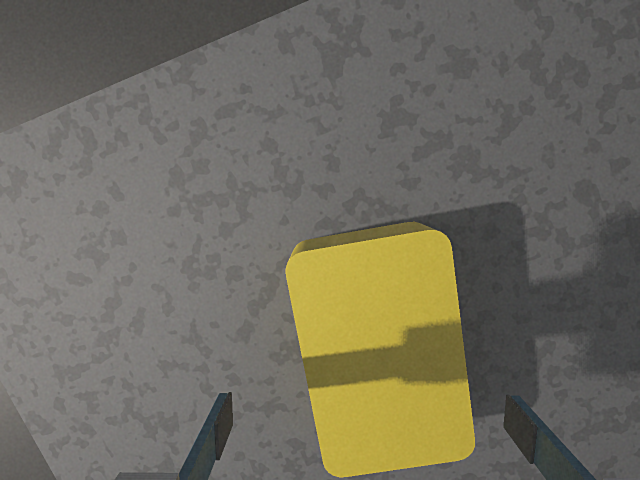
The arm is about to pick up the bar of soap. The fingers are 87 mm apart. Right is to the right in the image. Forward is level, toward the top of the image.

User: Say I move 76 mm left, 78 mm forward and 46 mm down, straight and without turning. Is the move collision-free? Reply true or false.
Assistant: false

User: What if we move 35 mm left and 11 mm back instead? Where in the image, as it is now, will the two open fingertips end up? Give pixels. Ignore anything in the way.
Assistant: (128, 438) and (393, 441)

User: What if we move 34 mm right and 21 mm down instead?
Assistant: (335, 374) and (566, 376)

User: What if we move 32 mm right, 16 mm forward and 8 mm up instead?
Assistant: (334, 374) and (635, 376)

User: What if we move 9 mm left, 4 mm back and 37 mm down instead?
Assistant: (235, 361) and (439, 362)
